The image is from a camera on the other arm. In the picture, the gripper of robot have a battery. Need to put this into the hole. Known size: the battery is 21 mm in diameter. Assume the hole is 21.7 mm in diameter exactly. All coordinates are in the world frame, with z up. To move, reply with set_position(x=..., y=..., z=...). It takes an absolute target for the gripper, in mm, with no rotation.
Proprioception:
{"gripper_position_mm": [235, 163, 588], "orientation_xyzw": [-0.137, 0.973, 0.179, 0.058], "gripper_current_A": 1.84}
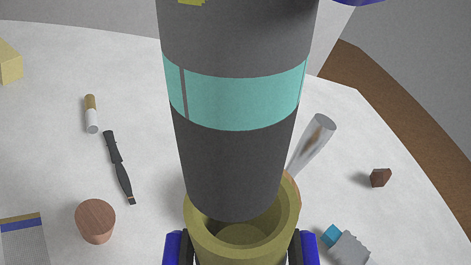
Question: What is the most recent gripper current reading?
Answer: 1.84 A

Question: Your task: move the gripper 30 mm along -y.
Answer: set_position(x=235, y=133, z=588)
